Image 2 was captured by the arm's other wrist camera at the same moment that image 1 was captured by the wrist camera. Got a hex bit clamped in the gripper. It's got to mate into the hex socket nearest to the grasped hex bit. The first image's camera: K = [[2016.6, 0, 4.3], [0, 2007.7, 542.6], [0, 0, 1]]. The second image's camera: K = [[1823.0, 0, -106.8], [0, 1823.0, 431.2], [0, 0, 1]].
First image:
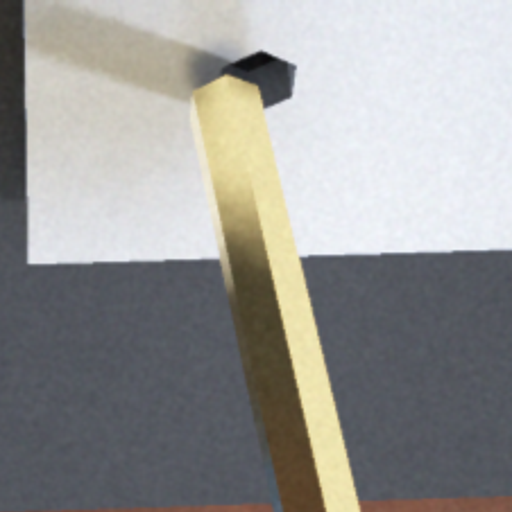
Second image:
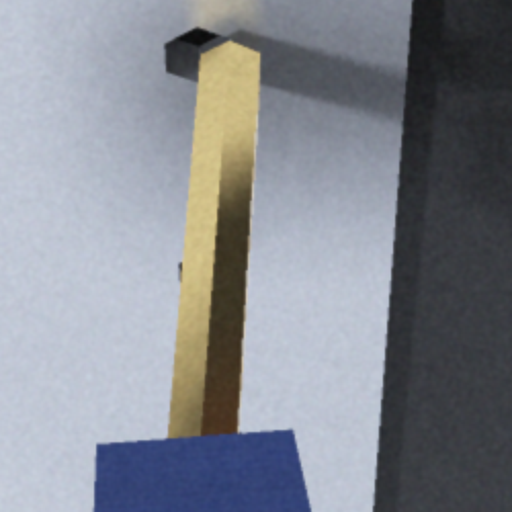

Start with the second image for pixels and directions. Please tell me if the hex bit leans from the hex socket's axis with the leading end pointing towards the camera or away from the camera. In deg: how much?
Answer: Away, 1 degree
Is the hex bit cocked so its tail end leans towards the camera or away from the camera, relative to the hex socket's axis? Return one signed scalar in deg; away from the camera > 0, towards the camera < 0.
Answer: -1
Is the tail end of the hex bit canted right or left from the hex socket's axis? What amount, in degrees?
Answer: Left, 4 degrees
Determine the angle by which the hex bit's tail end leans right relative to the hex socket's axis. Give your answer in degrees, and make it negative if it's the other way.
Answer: -4
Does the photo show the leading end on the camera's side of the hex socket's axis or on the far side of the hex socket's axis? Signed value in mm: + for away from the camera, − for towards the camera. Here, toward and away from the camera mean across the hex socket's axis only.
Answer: -0.2
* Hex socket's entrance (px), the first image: x=257, y=82
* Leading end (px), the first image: x=223, y=99
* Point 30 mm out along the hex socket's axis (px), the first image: x=304, y=428
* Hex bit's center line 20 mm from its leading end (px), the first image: x=274, y=326
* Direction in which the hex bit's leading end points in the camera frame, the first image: [-0.10, -0.84, 0.54]
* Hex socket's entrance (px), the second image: x=198, y=55
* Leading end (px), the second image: x=230, y=63
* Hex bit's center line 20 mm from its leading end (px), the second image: x=216, y=256
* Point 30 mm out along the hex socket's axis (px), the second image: x=206, y=359
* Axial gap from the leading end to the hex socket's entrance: 1.3 mm
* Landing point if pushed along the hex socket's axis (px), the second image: x=230, y=51
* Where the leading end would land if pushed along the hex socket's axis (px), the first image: x=221, y=85
